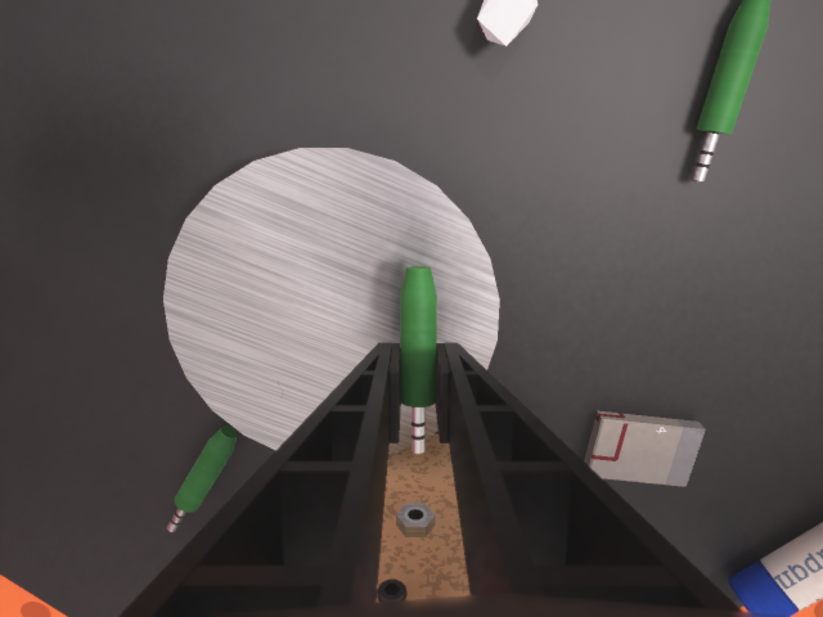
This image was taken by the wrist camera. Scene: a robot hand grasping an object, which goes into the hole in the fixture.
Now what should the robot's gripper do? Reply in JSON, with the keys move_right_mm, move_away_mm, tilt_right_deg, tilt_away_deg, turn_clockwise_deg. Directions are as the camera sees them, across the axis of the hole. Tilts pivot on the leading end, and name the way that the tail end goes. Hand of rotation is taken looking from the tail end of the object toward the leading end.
{"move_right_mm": -0.3, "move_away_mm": -4.0, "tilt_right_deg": 1, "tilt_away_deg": -9, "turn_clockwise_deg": 0}
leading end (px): (418,452)
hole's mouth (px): (415,514)
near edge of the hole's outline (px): (415,520)
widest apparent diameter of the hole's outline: 16 px
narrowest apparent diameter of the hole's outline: 11 px
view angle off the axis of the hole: 50 degrees
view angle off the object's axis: 65 degrees
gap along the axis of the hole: 16.5 mm
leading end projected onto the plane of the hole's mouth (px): (417,504)
